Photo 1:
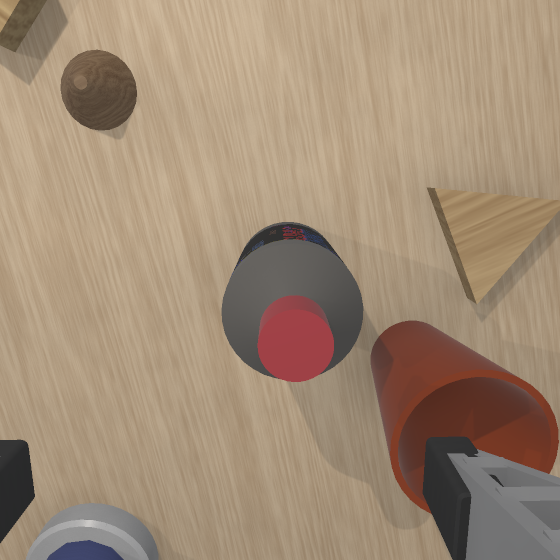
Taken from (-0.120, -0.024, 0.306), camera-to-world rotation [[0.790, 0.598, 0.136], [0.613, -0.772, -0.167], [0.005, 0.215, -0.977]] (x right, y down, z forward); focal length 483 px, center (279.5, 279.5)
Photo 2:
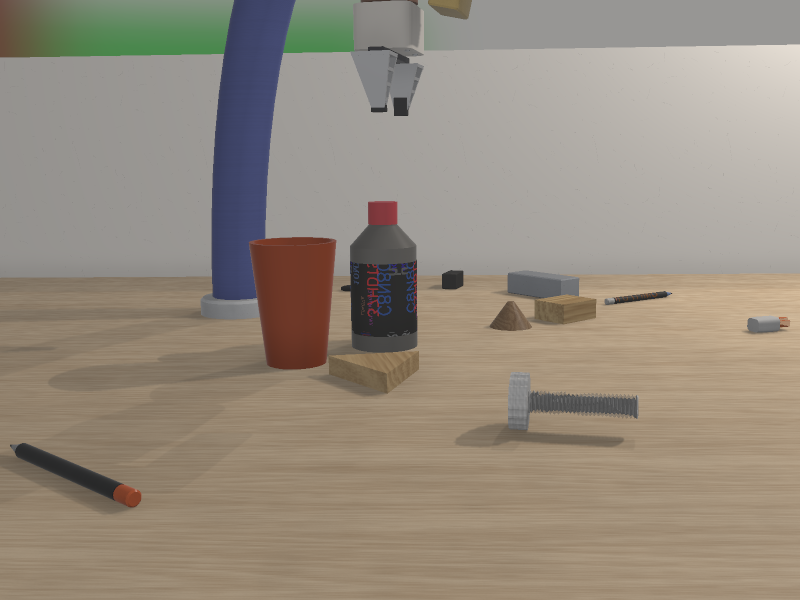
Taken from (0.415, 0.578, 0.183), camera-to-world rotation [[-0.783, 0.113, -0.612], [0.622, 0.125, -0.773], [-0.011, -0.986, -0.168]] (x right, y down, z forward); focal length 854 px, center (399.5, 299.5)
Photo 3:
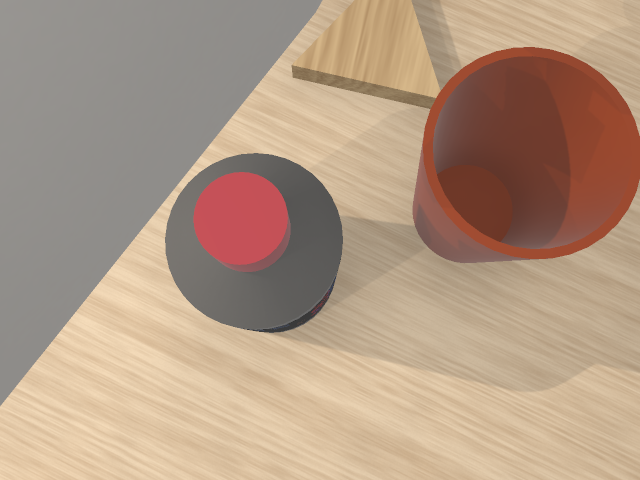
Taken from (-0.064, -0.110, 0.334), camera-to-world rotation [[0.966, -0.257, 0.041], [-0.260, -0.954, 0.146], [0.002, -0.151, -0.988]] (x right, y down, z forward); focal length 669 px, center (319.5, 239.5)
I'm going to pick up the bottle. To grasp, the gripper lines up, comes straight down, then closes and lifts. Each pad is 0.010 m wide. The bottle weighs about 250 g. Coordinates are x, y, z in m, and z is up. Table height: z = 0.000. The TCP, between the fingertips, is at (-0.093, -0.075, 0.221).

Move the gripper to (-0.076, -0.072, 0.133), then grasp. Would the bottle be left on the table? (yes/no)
no

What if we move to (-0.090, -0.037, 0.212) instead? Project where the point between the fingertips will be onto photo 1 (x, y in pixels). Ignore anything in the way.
(352, 317)

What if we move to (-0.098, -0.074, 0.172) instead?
(232, 357)
